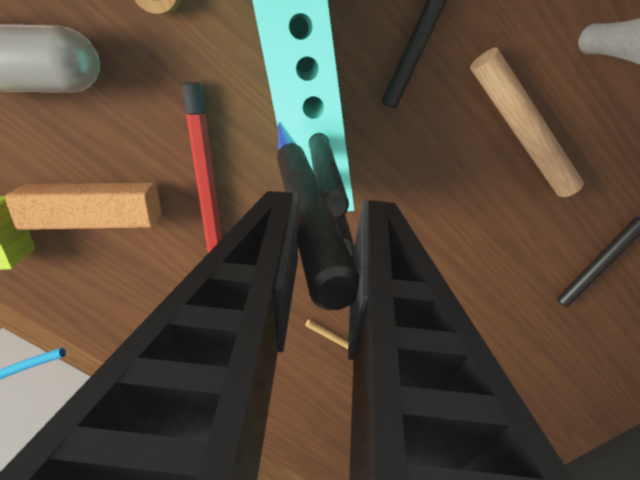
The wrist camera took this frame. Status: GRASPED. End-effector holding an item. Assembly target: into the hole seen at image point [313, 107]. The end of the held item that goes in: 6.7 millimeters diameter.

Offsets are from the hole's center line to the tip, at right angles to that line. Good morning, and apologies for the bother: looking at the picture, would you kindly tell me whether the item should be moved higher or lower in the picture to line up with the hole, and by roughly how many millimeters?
Higher, by 4 mm
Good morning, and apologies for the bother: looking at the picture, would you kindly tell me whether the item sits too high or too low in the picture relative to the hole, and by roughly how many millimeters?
Too low, by 4 mm
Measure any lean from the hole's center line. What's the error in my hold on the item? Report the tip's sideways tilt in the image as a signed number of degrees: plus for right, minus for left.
-6.1°
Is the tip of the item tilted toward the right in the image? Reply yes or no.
no
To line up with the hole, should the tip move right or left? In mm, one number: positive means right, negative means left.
13
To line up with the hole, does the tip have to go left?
no
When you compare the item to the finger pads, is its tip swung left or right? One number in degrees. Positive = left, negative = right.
13.2
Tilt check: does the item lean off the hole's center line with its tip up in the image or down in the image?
up
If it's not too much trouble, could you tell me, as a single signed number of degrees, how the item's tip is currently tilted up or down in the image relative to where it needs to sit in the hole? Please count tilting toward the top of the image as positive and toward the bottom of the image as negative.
+2.3°
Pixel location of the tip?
(279, 123)
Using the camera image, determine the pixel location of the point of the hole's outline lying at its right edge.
(324, 107)
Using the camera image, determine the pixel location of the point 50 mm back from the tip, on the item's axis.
(295, 169)
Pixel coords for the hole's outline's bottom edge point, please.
(313, 119)
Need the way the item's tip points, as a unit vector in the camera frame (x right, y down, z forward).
[-0.16, -0.48, 0.87]
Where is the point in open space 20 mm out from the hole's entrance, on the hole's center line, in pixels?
(316, 117)
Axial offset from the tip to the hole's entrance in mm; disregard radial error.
Unclear when looking along the axis: probably 0 to 16 mm. A look from the side would help.
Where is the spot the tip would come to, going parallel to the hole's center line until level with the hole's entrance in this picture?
(280, 119)
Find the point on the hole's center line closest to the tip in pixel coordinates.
(314, 110)
